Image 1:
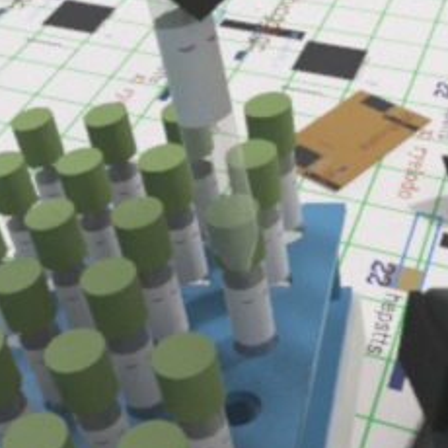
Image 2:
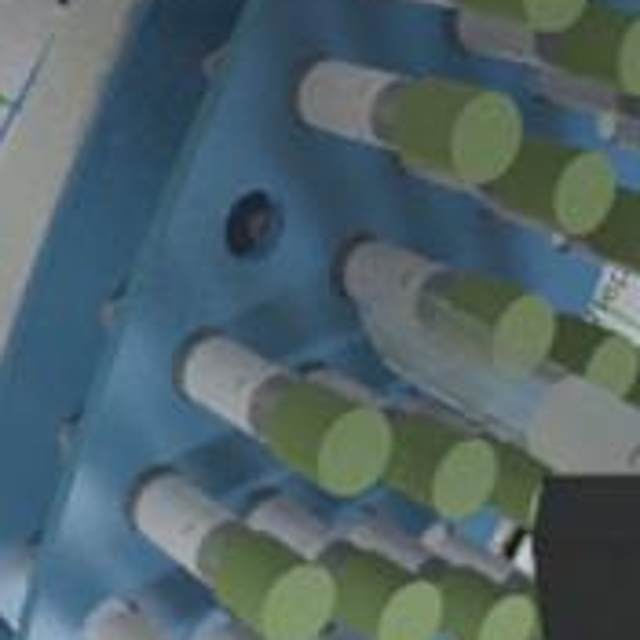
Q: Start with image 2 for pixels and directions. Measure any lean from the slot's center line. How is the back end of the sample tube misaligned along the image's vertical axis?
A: Tilted down
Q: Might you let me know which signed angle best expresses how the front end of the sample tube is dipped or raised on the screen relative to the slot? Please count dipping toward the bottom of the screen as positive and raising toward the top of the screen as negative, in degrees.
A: -4°
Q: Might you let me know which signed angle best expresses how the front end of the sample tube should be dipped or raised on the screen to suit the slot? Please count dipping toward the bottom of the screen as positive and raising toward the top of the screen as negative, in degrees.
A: +4°
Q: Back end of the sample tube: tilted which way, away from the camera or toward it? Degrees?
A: Away from the camera, 4°
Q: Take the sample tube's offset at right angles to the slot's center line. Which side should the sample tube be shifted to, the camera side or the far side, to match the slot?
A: The far side, 6.6 mm.
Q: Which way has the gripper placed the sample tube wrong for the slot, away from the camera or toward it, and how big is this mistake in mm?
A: Toward the camera, 6.6 mm.
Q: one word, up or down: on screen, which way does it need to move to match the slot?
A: up
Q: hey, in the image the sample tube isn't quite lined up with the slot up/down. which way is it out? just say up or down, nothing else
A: down
